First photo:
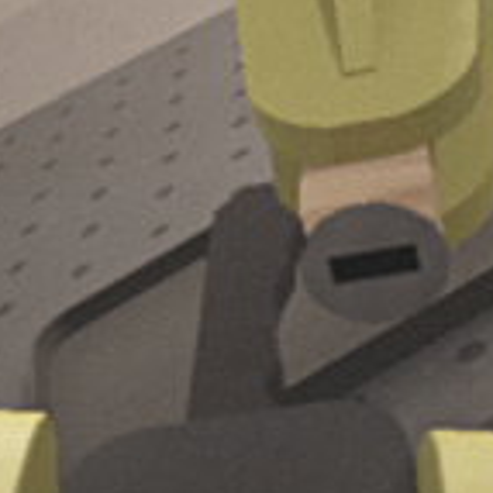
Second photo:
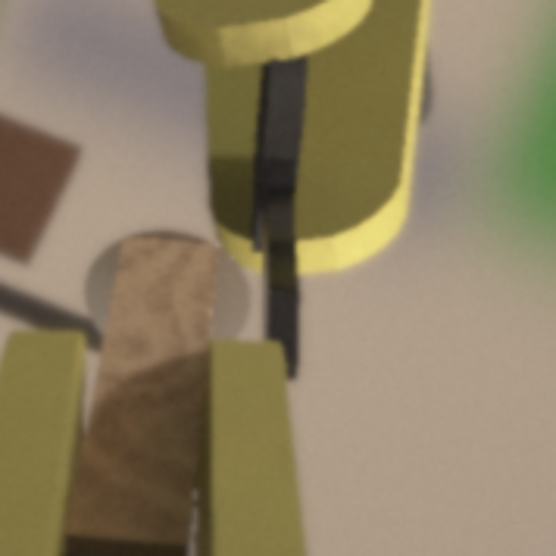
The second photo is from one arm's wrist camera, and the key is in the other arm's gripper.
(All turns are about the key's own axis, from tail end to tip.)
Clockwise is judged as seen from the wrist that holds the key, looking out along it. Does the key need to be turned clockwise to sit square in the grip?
Yes

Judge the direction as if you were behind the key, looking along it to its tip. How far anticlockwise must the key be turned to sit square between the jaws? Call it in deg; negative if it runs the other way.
-16
